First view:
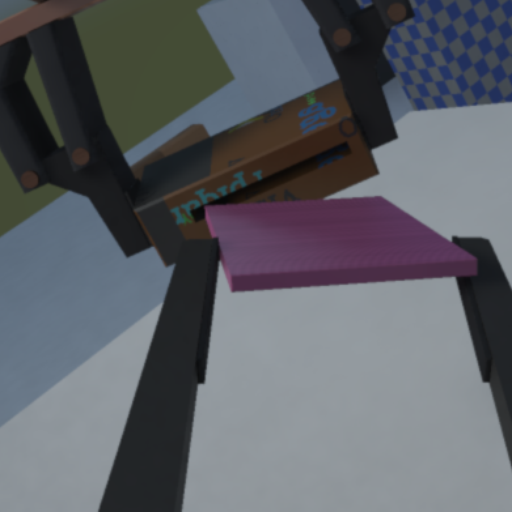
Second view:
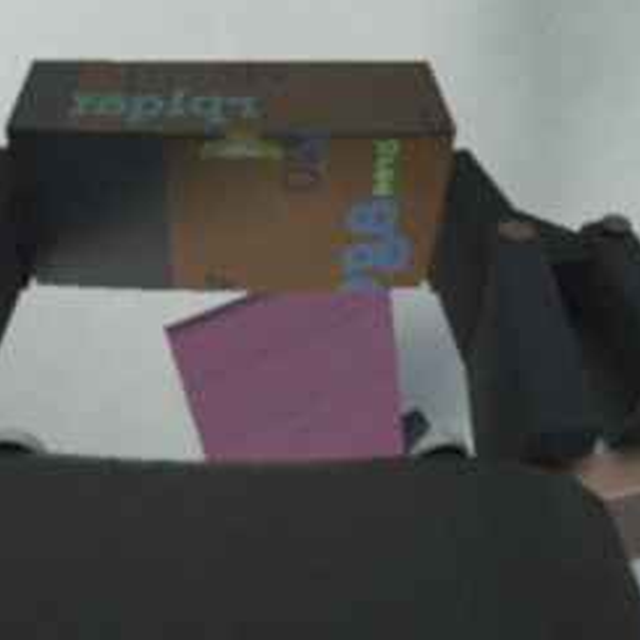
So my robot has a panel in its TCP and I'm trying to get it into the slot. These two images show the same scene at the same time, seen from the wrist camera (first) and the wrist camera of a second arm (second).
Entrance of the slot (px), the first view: (270, 182)
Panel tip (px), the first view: (294, 206)
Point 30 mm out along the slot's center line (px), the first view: (273, 230)
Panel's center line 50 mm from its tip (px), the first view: (331, 247)
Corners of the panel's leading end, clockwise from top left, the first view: (205, 205), (380, 195), (381, 207), (205, 218)
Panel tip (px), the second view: (277, 285)
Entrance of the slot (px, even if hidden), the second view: (256, 259)
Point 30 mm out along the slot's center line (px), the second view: (251, 364)
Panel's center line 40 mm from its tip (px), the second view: (305, 428)
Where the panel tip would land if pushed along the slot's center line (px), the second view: (280, 241)
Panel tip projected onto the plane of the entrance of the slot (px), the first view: (292, 189)
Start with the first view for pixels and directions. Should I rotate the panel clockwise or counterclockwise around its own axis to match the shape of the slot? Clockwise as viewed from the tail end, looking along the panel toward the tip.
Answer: Counterclockwise
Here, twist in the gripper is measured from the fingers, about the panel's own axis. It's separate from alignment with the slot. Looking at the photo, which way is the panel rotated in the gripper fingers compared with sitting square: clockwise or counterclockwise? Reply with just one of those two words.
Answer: counterclockwise
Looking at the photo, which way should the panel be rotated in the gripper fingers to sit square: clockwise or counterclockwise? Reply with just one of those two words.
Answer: clockwise
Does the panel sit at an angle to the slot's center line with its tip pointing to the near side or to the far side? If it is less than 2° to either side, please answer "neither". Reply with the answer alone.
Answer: Far side
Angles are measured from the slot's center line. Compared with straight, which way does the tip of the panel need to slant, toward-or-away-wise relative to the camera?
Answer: Toward the camera
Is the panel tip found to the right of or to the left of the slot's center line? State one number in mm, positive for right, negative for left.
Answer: 5
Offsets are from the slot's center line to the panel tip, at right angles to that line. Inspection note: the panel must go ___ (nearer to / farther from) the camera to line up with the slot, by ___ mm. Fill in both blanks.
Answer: Nearer to, 3 mm
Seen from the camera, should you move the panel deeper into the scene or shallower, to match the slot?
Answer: Shallower
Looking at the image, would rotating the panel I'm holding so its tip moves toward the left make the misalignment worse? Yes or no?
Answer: Yes
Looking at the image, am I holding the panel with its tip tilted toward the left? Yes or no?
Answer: Yes
